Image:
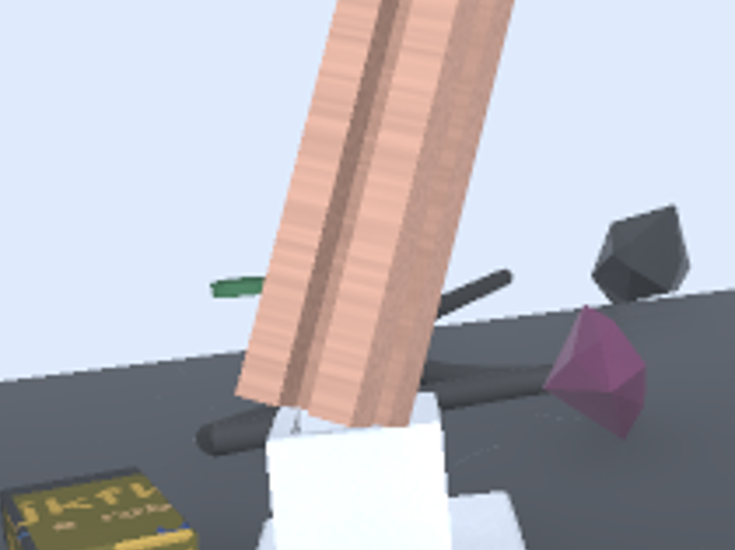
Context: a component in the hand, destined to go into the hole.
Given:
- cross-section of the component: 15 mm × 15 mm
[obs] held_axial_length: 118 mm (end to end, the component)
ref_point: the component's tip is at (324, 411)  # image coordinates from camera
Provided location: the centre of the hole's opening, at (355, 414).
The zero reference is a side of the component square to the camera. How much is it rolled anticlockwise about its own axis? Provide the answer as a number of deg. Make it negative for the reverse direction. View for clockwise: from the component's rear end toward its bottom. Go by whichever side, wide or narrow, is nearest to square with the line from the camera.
-27.6

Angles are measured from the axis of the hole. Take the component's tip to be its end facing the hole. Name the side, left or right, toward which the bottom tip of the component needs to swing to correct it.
right

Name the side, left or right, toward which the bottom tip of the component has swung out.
left

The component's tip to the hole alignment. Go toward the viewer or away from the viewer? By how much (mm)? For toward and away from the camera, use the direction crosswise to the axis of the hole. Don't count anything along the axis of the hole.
Can't tell exactly from this view: somewhere between 12 mm away and 22 mm away. I'd look again from closer, or from another side.

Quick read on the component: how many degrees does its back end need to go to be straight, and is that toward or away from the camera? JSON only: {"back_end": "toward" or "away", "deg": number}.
{"back_end": "toward", "deg": 5.2}

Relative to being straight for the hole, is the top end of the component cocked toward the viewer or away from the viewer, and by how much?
Away from the viewer, 5.2°

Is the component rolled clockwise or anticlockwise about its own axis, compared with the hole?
Clockwise

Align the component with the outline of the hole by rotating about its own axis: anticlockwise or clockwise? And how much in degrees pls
27.2° anticlockwise
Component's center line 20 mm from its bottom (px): (366, 246)
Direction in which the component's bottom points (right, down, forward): [-0.23, 0.97, -0.06]
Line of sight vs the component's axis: 84.2°
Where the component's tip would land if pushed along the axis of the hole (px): (327, 443)
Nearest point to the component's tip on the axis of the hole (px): (353, 385)
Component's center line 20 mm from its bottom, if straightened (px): (308, 242)
